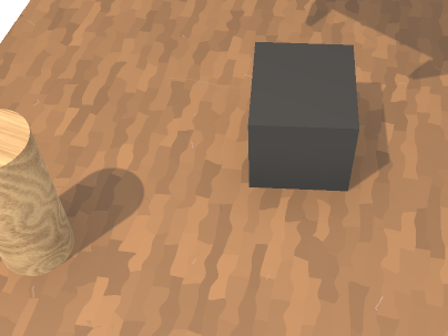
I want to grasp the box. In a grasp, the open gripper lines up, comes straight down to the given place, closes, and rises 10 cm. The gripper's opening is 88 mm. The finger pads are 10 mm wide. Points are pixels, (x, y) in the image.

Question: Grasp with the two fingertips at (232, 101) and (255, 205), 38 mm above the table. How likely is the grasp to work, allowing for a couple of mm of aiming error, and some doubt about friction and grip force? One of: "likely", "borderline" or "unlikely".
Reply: unlikely
